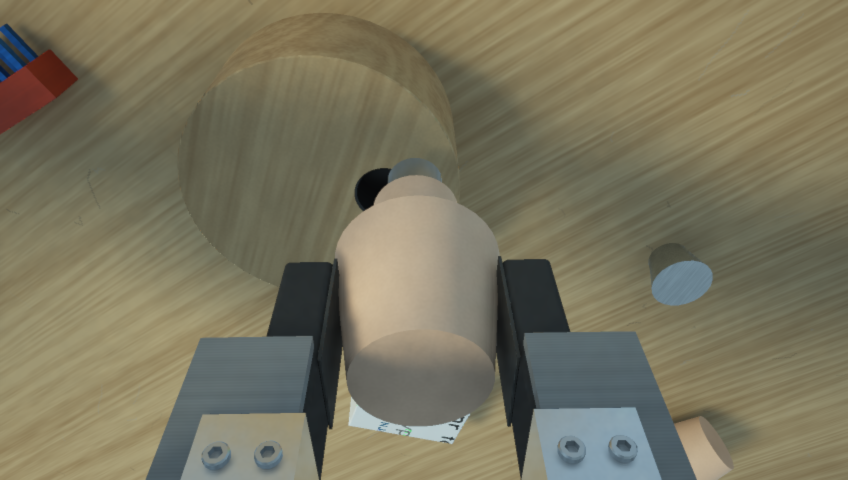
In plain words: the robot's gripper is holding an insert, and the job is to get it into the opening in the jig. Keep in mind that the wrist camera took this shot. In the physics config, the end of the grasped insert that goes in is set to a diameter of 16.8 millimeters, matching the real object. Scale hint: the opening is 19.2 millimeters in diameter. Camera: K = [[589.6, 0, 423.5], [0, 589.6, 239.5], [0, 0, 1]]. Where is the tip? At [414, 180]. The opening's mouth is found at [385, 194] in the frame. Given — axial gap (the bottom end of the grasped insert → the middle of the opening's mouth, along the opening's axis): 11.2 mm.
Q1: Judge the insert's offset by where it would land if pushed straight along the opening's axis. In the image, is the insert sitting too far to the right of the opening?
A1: Yes
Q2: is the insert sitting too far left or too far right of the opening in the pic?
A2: too far right
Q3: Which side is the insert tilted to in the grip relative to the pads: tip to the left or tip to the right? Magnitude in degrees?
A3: 0.7° left
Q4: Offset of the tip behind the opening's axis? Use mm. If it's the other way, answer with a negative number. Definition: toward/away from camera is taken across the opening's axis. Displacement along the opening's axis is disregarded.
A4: -12.8
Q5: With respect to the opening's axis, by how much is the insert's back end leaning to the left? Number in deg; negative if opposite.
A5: -0.7
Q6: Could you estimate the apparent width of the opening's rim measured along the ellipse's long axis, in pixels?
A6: 57
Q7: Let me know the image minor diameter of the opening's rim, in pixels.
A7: 47
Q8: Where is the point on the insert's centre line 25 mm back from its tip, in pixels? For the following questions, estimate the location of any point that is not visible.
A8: [416, 227]
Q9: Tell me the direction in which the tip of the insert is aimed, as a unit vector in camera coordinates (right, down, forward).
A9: [-0.03, -0.60, 0.80]
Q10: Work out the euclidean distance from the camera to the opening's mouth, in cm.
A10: 20.0 cm
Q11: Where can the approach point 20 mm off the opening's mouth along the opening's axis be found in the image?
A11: [382, 229]
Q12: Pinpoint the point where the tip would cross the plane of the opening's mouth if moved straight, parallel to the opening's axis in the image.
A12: [414, 162]
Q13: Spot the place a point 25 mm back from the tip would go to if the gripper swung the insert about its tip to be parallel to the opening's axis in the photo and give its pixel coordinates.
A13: [415, 227]
